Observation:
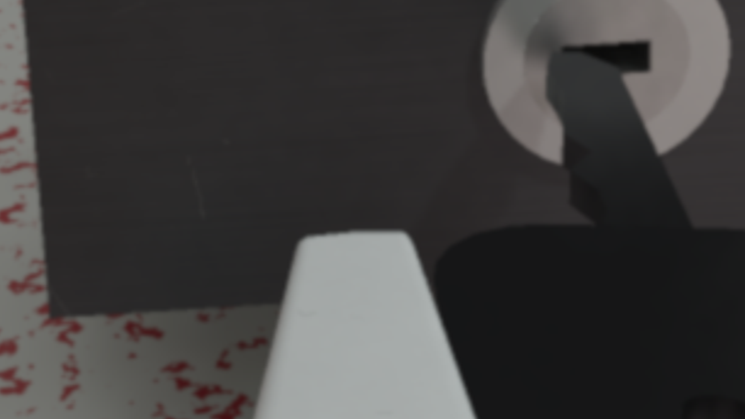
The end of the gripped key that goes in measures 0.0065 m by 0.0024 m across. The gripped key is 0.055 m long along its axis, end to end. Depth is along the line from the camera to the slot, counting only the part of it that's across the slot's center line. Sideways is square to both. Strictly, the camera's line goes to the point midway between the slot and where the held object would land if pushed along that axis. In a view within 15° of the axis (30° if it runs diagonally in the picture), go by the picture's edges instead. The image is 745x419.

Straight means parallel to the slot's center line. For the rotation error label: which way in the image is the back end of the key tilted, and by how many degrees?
Left, 3°
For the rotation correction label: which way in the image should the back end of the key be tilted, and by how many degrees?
Right, 3°
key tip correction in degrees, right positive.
-3
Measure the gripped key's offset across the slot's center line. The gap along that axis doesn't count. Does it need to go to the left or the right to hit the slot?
right
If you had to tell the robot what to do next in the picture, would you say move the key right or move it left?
I'd say move it right.
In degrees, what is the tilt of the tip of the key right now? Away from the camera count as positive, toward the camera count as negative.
+5°
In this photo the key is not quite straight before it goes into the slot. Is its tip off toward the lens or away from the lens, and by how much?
Away from the lens, 5°
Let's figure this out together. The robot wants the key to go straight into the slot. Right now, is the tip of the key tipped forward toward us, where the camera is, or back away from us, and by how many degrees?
Back away from us, 5 degrees.
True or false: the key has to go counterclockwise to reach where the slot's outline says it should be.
True.
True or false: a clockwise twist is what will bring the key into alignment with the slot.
False
